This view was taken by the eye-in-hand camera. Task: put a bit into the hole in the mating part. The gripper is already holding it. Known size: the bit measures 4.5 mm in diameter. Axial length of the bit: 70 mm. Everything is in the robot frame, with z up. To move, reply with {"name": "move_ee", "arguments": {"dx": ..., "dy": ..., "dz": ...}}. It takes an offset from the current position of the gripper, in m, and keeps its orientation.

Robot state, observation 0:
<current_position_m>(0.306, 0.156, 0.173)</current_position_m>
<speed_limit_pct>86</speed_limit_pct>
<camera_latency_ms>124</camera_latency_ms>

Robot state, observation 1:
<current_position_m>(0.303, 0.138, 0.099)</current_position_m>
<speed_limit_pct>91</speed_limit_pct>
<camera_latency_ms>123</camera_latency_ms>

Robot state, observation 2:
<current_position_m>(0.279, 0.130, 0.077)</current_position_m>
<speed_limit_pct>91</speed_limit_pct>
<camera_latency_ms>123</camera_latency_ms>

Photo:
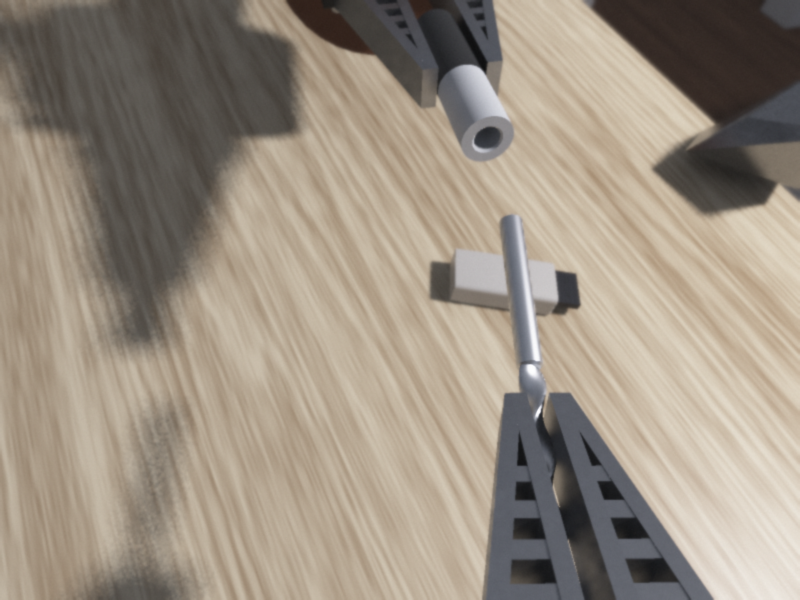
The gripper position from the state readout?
(0.279, 0.130, 0.077)
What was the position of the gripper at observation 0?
(0.306, 0.156, 0.173)
